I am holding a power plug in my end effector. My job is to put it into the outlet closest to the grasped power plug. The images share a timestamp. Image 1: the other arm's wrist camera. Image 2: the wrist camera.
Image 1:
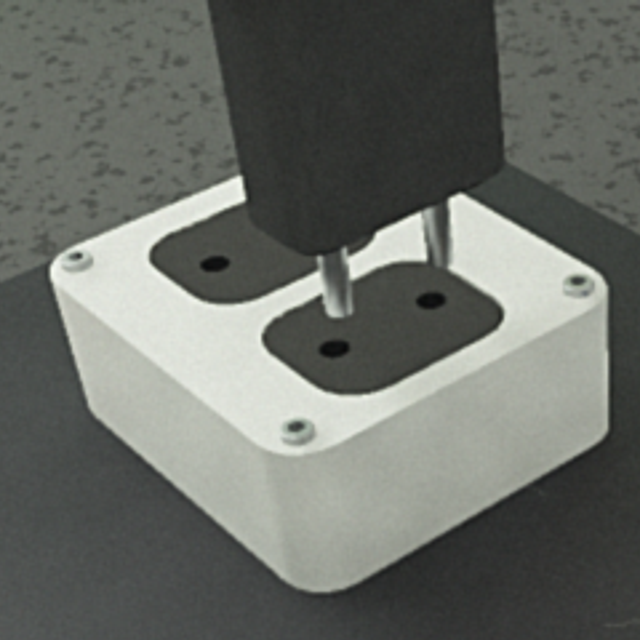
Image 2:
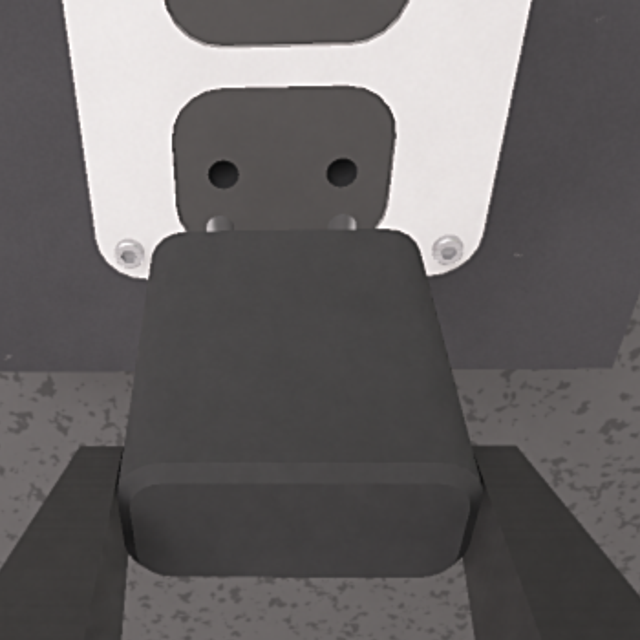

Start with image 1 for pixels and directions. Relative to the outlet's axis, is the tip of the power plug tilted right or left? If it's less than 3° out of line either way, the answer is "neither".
neither
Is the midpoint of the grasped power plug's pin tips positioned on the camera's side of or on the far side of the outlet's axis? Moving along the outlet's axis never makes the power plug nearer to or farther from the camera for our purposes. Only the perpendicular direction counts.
Camera's side
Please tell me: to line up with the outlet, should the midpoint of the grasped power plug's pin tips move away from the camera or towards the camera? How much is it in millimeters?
3.8 mm away
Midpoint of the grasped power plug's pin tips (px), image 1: [391, 287]
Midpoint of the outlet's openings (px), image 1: [383, 324]
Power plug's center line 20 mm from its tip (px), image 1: [376, 166]
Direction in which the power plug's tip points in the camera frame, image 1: [0.04, 0.71, 0.70]
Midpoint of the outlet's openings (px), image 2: [282, 173]
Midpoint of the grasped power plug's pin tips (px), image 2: [281, 225]
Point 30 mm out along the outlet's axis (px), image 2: [288, 278]
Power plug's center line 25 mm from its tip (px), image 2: [286, 321]
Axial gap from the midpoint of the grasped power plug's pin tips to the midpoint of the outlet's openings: 8.9 mm
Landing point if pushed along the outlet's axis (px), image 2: [279, 197]
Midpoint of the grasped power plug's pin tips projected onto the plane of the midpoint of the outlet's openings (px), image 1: [398, 336]
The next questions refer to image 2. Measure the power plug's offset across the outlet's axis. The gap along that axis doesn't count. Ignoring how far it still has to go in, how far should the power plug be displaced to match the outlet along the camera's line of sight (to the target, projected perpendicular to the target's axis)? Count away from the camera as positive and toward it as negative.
-4.2 mm
